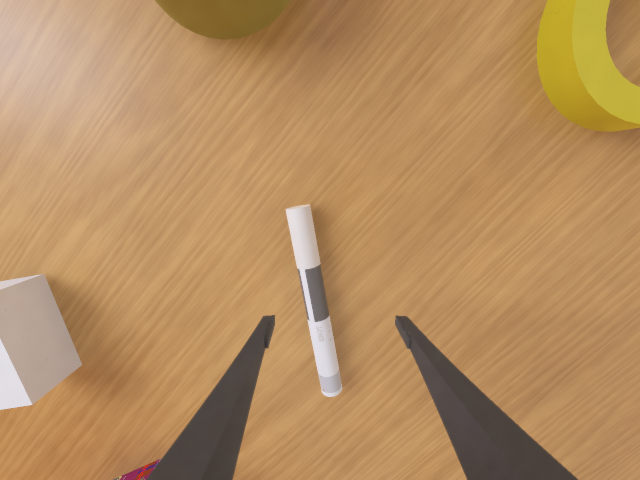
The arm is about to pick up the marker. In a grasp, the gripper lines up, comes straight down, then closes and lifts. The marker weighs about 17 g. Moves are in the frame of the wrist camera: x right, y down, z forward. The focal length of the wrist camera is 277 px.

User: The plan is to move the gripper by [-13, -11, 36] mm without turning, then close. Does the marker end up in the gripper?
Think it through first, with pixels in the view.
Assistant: Open fingertips: [264, 286] and [361, 287]
Their height above the table: 13 mm
Way in: clear.
The fingers overlap it by 3 mm from their tips.
They meet a corner or a slope.
That's too steep for friction to hold.
Answer: No

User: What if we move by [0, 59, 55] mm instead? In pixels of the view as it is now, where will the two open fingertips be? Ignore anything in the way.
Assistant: [287, 377] and [374, 377]

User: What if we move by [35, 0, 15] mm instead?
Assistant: [338, 312] and [447, 312]

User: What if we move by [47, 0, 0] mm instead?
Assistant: [361, 319] and [480, 319]

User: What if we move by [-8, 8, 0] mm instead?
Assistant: [259, 334] and [379, 335]

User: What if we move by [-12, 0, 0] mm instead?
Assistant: [252, 319] and [372, 319]

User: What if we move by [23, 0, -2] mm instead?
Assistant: [317, 319] and [438, 320]

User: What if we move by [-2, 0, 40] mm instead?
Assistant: [281, 302] and [376, 303]

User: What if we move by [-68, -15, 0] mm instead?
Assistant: [148, 292] and [269, 292]
